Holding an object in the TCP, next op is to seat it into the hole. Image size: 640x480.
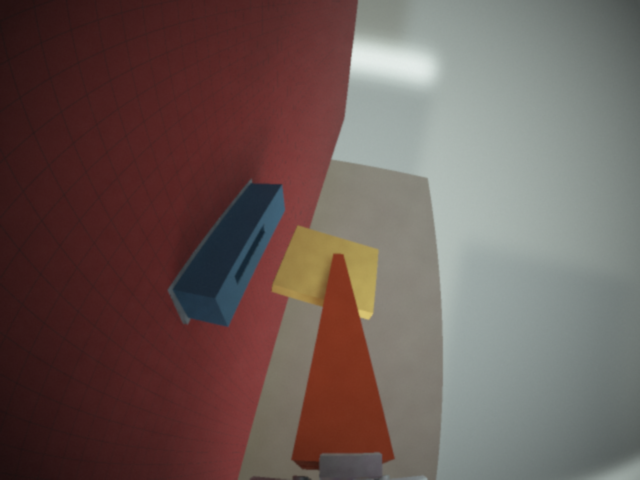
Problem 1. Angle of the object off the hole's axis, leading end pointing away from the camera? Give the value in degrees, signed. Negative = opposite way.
-9
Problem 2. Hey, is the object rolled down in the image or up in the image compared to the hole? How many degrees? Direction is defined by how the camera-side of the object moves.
2° down
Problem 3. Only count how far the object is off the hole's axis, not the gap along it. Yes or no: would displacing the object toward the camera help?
No
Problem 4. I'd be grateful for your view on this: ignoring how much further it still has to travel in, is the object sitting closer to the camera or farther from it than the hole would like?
closer
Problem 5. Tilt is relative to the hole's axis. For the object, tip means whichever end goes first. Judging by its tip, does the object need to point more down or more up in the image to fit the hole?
down
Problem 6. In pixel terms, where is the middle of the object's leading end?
[285, 255]
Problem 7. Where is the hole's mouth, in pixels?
[251, 251]
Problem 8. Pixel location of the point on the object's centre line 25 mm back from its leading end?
[329, 268]
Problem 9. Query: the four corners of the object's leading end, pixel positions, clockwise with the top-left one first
[297, 225], [295, 232], [271, 291], [272, 284]
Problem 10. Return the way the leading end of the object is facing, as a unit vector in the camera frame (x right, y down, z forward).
[-0.96, -0.28, 0.00]
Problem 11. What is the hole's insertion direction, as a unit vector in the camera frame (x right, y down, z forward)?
[-0.99, -0.09, 0.14]
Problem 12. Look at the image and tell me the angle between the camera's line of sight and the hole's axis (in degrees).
67
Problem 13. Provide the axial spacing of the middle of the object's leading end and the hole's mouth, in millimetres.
22
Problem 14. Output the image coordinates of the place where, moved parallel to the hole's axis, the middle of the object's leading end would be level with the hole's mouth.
[247, 251]
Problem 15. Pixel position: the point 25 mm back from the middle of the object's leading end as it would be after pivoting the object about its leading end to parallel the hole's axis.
[331, 260]
